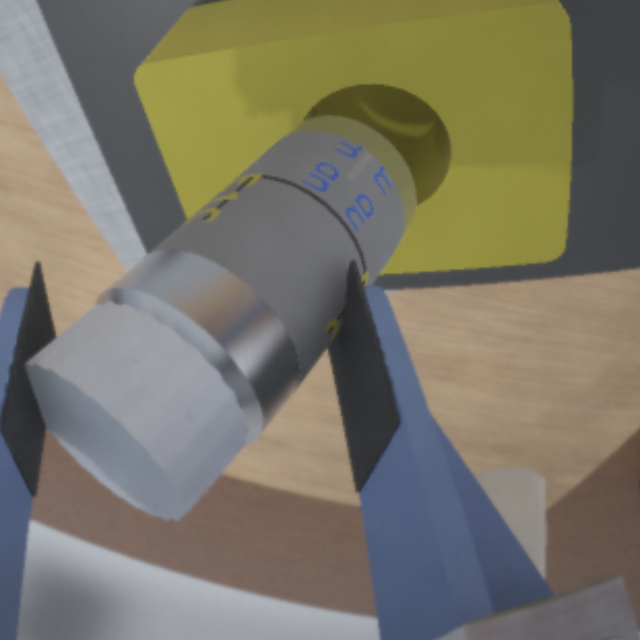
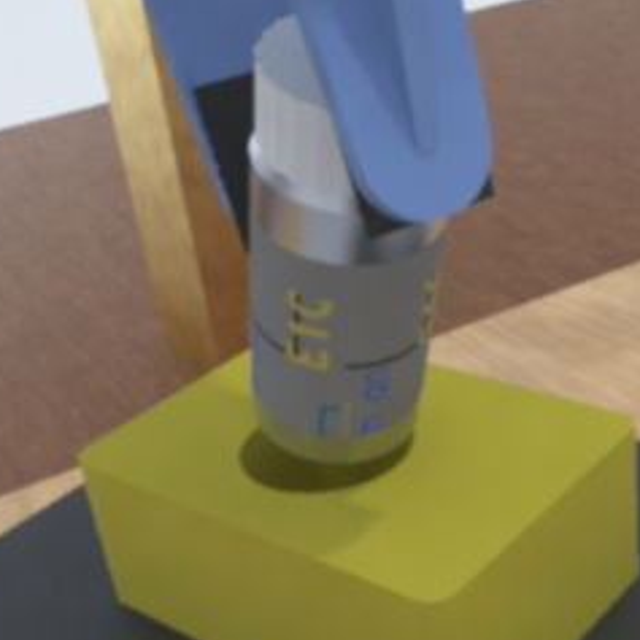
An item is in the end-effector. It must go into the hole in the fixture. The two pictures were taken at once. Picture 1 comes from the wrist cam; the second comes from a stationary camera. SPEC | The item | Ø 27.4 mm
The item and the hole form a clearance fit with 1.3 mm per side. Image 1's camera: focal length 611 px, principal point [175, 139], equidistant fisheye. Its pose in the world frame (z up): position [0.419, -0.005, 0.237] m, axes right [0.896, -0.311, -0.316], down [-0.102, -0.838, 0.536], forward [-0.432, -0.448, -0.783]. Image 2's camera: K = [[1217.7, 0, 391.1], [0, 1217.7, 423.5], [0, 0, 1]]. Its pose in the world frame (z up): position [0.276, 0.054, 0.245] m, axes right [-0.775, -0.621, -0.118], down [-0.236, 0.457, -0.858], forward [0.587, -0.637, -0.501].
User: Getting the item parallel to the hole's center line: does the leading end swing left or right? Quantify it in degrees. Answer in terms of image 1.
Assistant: left, 20°
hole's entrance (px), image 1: [372, 154]
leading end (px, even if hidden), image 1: [349, 180]
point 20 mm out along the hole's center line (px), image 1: [365, 223]
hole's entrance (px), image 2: [326, 443]
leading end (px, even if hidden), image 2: [335, 408]
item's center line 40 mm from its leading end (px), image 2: [348, 210]
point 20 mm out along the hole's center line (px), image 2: [308, 338]
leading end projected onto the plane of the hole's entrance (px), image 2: [342, 450]
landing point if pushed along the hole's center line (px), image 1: [352, 154]
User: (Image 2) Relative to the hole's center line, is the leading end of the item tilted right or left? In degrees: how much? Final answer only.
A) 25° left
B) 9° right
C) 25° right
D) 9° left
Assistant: D
